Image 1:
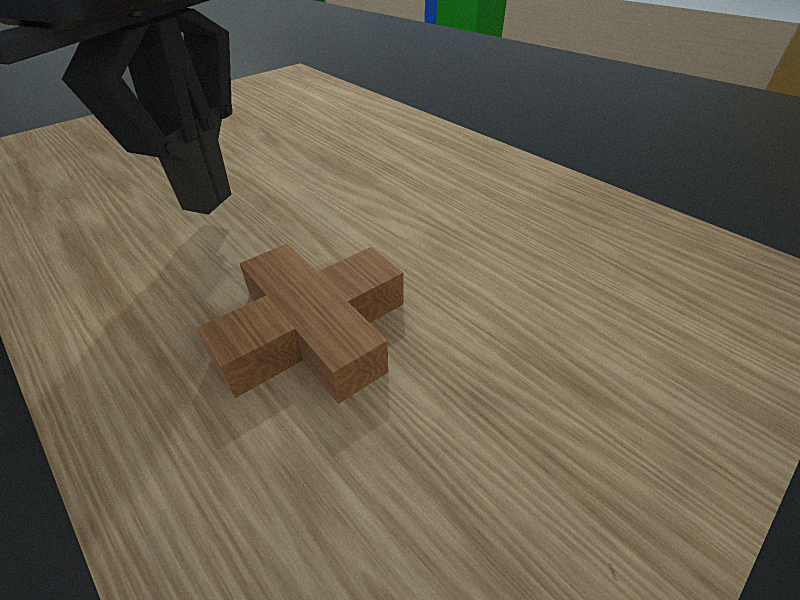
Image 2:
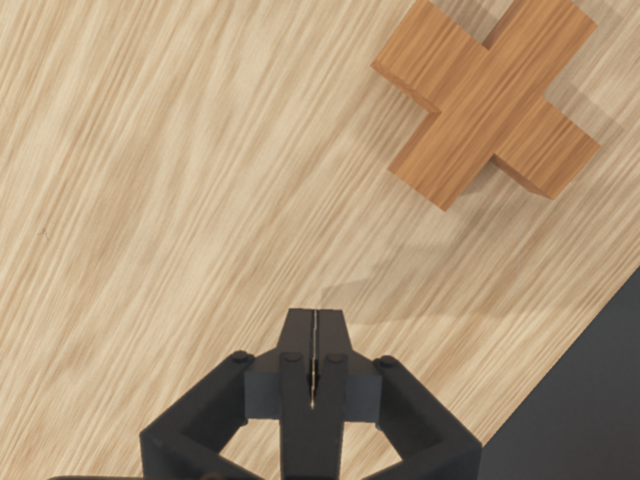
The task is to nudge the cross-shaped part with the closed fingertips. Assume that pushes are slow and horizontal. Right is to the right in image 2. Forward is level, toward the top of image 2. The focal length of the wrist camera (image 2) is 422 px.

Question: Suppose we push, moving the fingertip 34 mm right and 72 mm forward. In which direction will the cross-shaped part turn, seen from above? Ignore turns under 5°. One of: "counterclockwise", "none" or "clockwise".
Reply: clockwise
